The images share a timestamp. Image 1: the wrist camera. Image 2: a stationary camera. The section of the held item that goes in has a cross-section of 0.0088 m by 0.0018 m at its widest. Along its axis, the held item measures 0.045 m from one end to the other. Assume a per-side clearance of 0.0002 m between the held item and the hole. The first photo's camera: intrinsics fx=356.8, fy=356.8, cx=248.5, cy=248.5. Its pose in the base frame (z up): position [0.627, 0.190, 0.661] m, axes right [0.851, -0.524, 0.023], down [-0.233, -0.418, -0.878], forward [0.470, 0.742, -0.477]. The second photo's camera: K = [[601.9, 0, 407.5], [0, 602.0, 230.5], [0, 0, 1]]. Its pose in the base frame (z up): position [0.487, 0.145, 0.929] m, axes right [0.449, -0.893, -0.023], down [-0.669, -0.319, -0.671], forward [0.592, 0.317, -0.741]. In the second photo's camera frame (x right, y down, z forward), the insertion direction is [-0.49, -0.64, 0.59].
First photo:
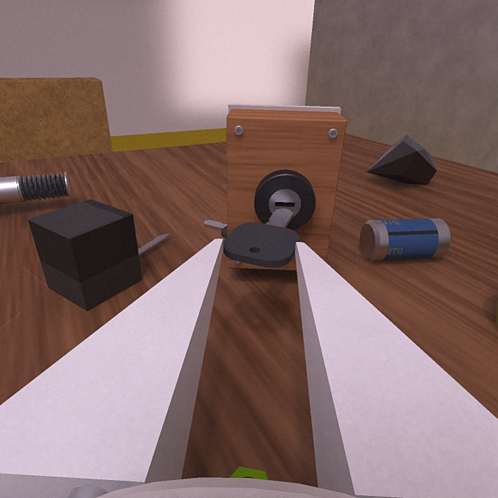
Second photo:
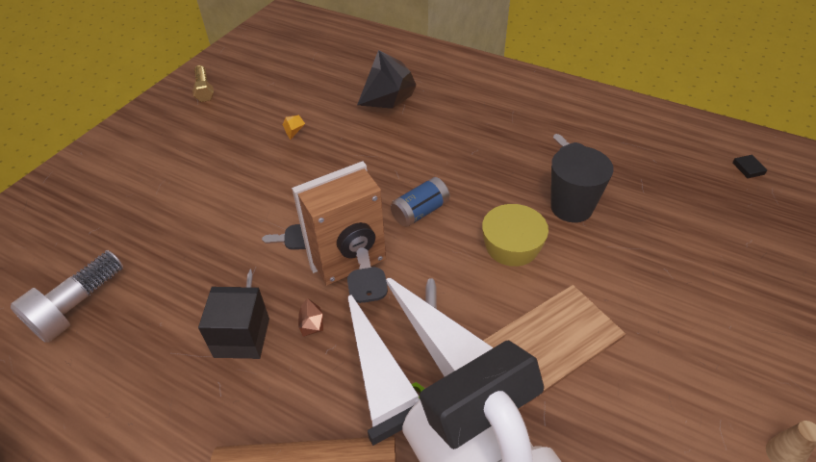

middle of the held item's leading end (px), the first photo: (285, 210)
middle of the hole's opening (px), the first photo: (284, 204)
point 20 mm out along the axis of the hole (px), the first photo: (286, 222)
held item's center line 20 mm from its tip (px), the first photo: (271, 229)
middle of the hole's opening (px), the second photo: (358, 244)
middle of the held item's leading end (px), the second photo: (361, 248)
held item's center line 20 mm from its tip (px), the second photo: (365, 270)
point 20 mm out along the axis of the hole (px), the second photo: (370, 262)
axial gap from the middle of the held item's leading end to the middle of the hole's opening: 4 mm
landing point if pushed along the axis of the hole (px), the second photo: (358, 245)
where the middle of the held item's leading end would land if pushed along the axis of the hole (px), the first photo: (285, 207)

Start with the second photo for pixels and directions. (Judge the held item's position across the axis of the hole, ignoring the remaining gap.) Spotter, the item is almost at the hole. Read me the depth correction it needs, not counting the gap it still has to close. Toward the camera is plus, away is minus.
+2 mm

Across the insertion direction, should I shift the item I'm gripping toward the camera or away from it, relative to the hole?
I should shift it toward the camera.

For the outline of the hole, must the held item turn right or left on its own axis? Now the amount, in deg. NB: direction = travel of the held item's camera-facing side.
0°

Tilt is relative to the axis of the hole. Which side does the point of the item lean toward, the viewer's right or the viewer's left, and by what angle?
The viewer's right, 18°

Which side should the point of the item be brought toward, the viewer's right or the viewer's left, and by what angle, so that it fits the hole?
The viewer's left, 18°
